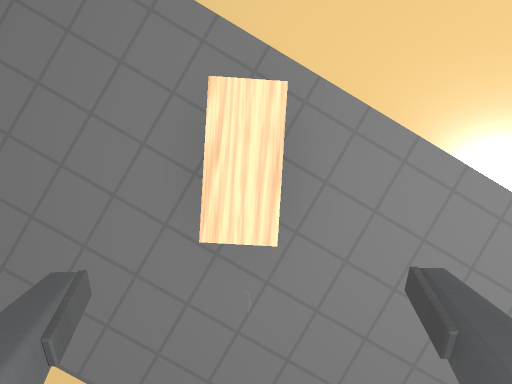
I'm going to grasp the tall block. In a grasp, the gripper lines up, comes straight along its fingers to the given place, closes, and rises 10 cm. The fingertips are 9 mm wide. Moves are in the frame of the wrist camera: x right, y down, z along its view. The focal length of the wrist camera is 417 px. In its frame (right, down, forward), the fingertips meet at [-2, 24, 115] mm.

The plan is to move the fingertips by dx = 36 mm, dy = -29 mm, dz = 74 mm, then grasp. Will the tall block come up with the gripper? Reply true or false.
false

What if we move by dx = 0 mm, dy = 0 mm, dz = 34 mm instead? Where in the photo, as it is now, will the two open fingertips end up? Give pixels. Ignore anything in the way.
[128, 261] and [372, 258]

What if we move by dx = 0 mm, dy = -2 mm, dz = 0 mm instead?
[90, 274] and [406, 270]

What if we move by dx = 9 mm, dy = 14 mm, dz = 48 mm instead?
[164, 291] and [386, 288]
